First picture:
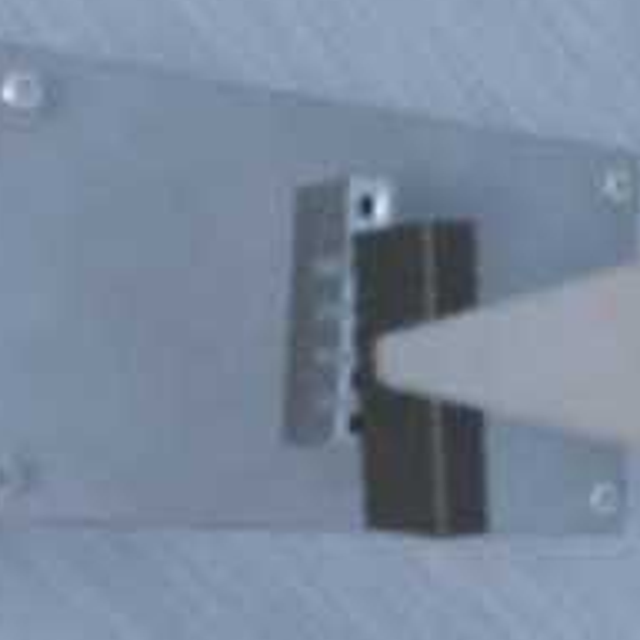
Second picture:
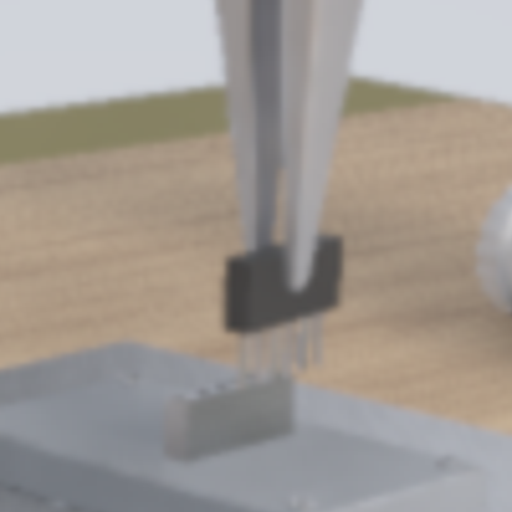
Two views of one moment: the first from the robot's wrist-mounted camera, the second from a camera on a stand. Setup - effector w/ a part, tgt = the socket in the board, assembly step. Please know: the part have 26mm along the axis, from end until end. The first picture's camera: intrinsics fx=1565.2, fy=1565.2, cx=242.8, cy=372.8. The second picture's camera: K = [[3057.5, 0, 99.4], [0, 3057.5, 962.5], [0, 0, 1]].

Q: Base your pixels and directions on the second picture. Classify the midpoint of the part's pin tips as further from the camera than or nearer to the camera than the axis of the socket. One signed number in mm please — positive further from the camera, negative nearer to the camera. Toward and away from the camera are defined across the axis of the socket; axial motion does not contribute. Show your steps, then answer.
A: The second picture: leading end at (279, 376), socket at (231, 384)
The first picture: leading end at (324, 379), socket at (364, 314)
Let g be the gap along the axis, d the offset away from the second picture's camera, and s the offset to the right in the second picture
s ≈ 9.5 mm
In the second picture it looks 1.7 mm out along the axis: 0.97 g + 0.25 d = 1.7
In the first picture it looks 7.0 mm across the axis (down is positive): 0.83 d + 0.56 s = 7.0
Solving: g = 1.2 mm, d = 2.0 mm
Final answer: +2.0
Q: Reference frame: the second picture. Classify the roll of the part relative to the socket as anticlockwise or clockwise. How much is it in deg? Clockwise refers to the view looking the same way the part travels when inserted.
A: Anticlockwise, 7°
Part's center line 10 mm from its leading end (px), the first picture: (373, 379)
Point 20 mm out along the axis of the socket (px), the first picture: (468, 307)
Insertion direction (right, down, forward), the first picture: [-0.48, 0.00, 0.88]
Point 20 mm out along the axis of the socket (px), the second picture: (234, 282)
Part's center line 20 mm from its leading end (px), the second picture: (284, 275)
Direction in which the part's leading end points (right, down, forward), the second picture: [-0.02, 0.91, 0.42]
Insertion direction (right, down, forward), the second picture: [-0.01, 0.91, 0.42]
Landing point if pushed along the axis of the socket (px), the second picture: (279, 383)
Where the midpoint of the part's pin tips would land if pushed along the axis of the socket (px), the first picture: (318, 379)
